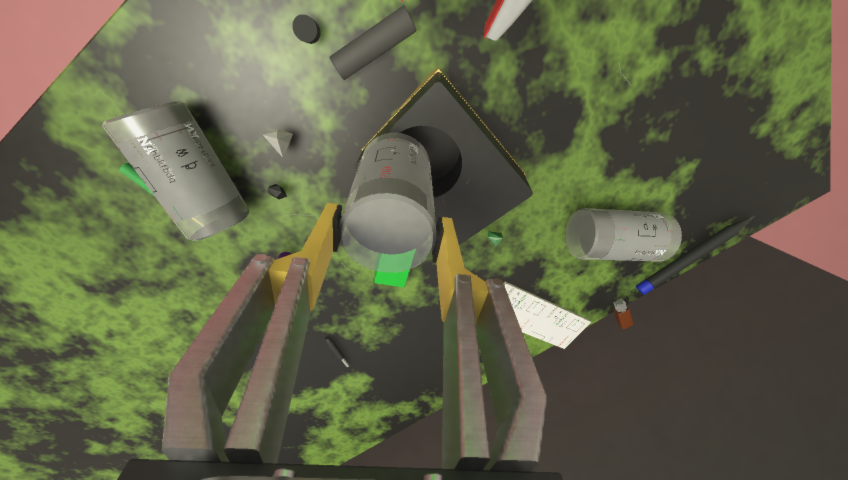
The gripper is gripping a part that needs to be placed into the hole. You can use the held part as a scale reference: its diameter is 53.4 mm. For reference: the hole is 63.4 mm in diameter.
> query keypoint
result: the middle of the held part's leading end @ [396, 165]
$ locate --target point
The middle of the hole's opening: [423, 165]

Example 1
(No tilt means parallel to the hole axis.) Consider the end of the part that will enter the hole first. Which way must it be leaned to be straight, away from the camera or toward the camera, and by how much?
Toward the camera, 2°
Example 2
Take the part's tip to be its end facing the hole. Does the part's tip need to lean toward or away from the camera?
It needs to lean toward the camera.
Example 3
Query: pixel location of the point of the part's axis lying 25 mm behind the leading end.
[394, 179]
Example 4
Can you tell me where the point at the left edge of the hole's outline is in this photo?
[384, 157]
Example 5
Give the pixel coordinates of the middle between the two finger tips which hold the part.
[389, 227]
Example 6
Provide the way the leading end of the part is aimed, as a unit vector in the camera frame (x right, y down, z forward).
[-0.02, -0.60, 0.80]
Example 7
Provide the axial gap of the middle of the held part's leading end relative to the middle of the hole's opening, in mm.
8.6
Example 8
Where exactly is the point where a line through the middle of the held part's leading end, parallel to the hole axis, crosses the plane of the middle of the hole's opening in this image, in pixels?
[397, 161]
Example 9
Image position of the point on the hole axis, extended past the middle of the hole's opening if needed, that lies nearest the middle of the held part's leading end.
[422, 169]
